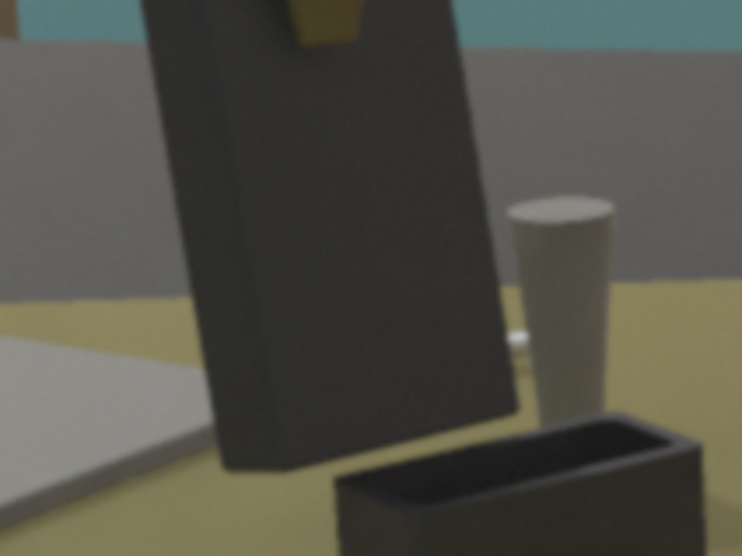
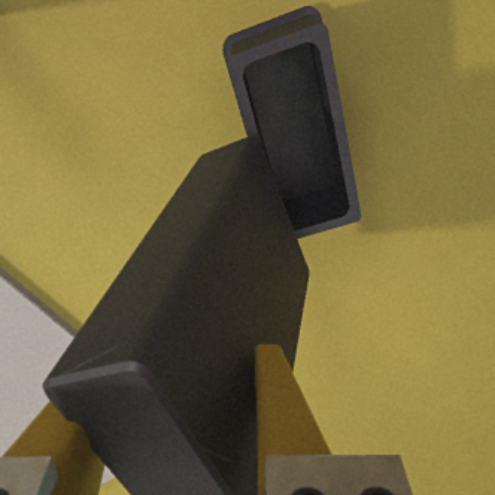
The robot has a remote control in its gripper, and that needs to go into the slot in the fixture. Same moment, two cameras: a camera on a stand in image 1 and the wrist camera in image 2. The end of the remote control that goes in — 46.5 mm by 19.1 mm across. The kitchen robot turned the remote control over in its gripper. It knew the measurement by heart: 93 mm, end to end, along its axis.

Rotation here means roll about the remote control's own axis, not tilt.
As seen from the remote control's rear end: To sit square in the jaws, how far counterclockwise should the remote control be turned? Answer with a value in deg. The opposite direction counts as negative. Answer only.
-22.7
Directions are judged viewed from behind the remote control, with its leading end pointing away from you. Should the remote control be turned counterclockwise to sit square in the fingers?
No
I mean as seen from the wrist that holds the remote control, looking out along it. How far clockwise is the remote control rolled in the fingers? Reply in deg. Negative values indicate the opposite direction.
-22.7
